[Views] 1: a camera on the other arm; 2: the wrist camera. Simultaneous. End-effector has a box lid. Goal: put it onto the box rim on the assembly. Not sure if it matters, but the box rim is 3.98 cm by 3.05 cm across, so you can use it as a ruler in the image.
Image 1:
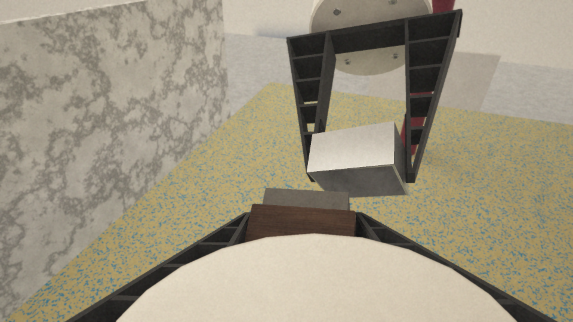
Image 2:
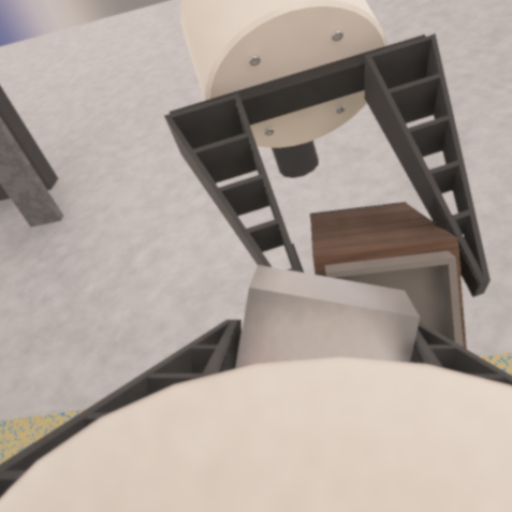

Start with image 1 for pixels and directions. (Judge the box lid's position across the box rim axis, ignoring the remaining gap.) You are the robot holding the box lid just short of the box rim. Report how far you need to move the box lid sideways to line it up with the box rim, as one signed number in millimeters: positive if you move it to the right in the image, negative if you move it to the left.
-23.3 mm

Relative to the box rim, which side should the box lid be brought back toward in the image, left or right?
Left

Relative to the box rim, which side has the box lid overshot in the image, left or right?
Right

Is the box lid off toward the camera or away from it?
toward

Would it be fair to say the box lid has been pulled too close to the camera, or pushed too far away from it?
pulled

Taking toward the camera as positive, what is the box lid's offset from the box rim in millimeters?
3.2 mm
